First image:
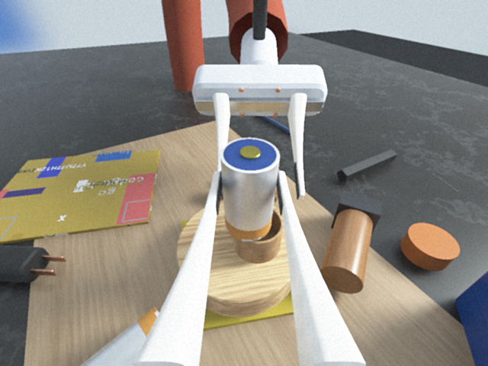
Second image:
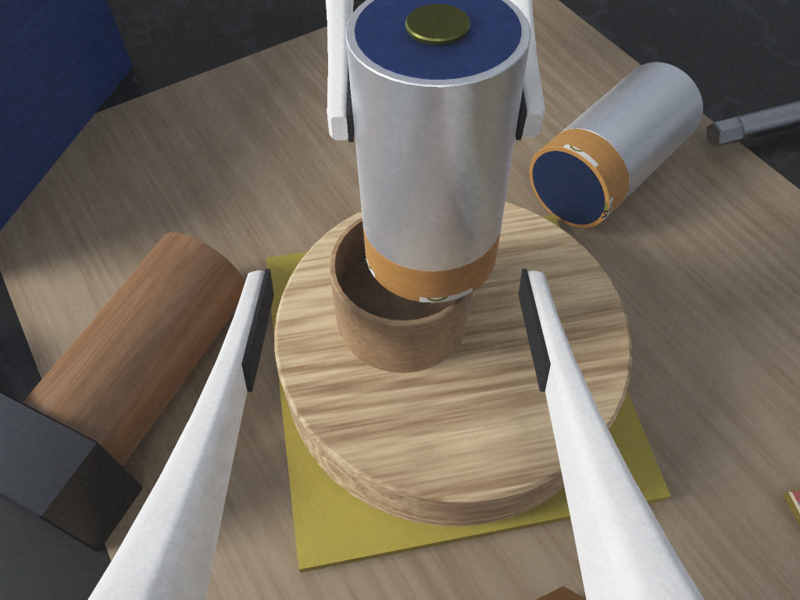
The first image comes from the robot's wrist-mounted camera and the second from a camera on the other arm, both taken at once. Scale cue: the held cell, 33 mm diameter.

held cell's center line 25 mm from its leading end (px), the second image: [433, 177]
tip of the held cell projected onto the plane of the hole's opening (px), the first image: [248, 224]
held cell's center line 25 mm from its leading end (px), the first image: [248, 198]
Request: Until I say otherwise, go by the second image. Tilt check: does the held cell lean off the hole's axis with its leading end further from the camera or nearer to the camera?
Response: nearer
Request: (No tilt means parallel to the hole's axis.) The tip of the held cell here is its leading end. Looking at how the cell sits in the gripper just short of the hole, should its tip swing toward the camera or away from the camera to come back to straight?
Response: Its tip should swing 3° away from the camera.
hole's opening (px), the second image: [402, 262]
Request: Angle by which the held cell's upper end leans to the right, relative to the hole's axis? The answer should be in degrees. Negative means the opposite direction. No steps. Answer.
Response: -1
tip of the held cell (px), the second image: [430, 250]
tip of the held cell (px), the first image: [248, 222]
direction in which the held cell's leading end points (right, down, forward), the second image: [0.02, 0.58, 0.81]
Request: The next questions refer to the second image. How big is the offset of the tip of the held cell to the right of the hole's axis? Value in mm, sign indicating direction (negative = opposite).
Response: +6.9
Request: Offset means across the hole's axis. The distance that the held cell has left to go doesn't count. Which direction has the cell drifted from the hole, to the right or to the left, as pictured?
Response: It has drifted to the right.
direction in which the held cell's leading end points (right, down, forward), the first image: [-0.02, 0.73, 0.68]
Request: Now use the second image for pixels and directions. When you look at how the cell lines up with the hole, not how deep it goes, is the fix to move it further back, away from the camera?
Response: No
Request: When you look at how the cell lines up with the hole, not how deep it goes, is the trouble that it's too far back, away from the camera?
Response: Yes
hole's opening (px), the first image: [257, 222]
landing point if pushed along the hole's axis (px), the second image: [430, 255]
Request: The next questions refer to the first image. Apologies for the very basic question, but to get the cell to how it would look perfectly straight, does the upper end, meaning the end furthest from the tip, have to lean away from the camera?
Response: Yes
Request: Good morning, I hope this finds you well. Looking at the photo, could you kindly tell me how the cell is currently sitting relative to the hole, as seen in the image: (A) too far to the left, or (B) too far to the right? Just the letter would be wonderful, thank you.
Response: A
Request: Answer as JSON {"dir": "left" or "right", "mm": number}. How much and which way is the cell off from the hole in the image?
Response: {"dir": "left", "mm": 7.0}
